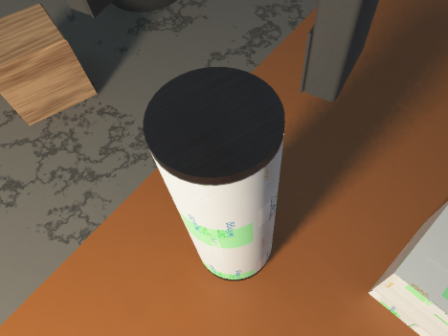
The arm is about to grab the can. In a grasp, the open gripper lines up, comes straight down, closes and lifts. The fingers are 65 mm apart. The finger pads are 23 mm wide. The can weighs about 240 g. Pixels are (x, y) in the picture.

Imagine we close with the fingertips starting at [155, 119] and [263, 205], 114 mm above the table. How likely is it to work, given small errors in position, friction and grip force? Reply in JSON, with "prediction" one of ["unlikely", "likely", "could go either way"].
{"prediction": "likely"}
